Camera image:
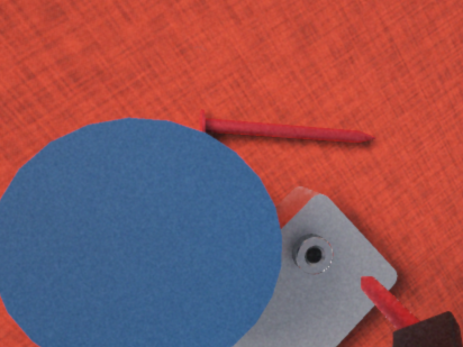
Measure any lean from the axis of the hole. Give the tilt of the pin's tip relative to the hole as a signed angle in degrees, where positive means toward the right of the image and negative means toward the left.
+8°

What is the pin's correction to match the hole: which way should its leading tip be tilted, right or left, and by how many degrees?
Left, 8 degrees

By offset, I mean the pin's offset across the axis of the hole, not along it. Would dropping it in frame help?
Yes

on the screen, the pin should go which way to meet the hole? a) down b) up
a

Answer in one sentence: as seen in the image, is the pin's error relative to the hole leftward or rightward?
Its error is rightward.

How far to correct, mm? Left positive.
3 mm

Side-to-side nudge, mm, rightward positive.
-3 mm
